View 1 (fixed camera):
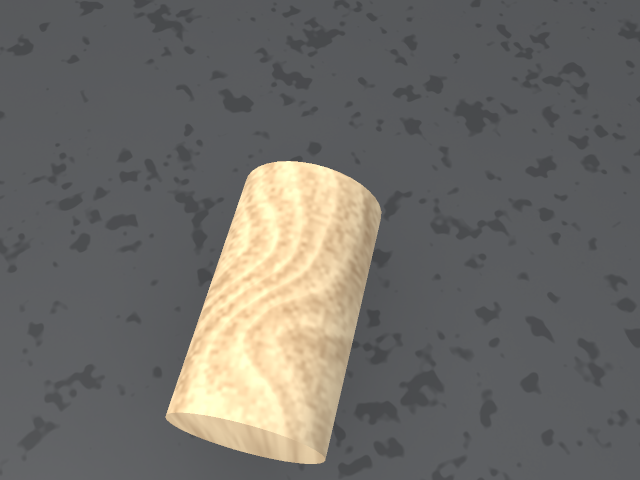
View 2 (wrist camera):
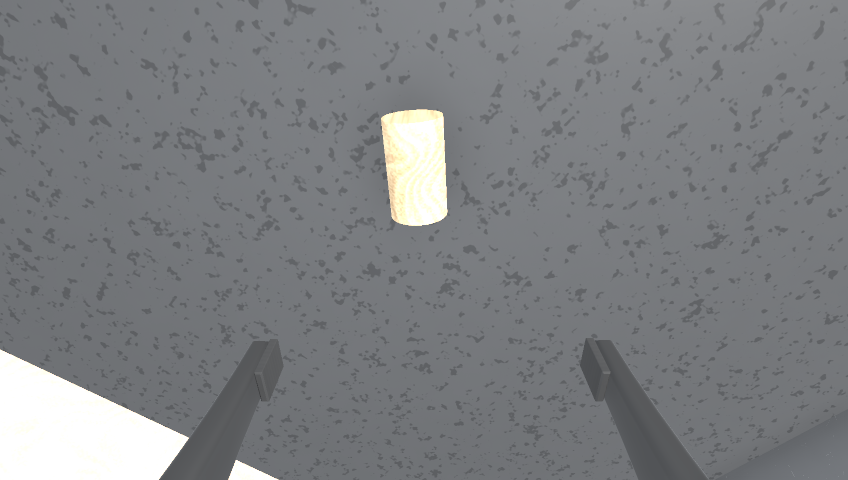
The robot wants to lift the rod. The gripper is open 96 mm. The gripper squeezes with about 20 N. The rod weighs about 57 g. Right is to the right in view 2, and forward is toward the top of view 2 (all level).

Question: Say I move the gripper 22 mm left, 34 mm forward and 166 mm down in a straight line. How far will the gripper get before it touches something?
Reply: All the way
